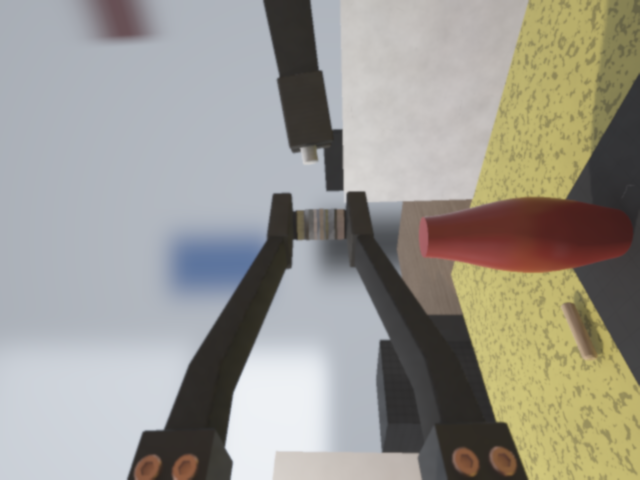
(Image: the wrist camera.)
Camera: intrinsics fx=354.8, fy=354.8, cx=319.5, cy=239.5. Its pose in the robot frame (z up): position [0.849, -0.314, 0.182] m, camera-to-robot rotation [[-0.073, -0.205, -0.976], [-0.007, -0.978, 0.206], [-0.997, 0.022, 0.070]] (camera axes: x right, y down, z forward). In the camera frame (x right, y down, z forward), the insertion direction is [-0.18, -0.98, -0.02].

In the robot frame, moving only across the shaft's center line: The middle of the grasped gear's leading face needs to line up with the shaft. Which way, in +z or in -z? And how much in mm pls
0.0 mm
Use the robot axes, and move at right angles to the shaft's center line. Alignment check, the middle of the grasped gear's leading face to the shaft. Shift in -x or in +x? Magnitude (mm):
Unclear from this view: probably between 10.0 mm -x and 0.0 mm. I'd look again from closer, or from another side.
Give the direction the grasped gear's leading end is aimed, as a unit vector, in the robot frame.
[0.23, 0.97, 0.00]
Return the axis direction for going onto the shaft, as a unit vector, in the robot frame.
[0.23, 0.96, 0.15]
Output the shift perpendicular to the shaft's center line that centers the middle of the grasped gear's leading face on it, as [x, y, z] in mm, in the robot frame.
[-1.2, 0.3, 0.0]
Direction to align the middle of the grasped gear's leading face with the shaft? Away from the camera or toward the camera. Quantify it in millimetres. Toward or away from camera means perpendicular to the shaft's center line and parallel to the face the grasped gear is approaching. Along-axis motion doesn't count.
Can't tell exactly from this view: probably between 3.0 mm toward and 6.0 mm away. A closer look or another angle would help.
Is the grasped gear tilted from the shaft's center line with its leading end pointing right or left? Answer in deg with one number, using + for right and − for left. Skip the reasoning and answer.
9
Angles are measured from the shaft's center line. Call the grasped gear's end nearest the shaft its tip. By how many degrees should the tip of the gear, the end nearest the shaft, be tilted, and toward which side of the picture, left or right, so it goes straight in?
9° to the left
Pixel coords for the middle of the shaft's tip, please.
[311, 162]
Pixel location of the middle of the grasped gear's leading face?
[319, 210]
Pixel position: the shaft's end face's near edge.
[310, 160]
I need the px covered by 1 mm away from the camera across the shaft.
0.4
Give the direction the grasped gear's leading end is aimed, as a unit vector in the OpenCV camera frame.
[-0.02, -1.00, -0.02]
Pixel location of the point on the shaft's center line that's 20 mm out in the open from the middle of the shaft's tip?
[318, 205]
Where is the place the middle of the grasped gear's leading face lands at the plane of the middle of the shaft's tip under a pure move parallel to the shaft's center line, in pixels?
[310, 162]
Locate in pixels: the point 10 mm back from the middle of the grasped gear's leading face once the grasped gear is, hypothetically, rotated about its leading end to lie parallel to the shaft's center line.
[323, 232]
